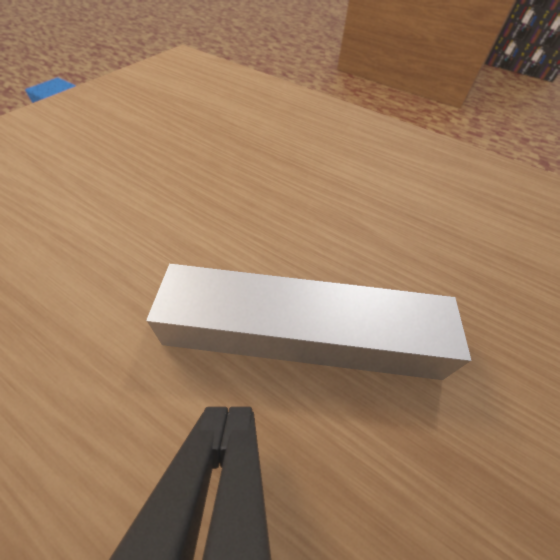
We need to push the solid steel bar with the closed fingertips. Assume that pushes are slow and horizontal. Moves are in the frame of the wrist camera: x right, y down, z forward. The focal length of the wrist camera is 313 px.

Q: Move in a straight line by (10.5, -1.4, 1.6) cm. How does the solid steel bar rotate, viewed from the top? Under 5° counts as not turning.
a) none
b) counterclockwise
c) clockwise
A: a

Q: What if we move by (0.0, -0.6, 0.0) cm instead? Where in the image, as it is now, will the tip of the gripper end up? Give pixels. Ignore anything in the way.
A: (228, 398)

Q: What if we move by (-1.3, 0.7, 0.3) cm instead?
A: (195, 431)

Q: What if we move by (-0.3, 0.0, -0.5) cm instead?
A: (217, 421)

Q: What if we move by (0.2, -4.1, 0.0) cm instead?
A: (232, 302)

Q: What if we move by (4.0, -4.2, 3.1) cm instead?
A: (326, 295)

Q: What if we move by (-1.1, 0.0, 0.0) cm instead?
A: (197, 415)
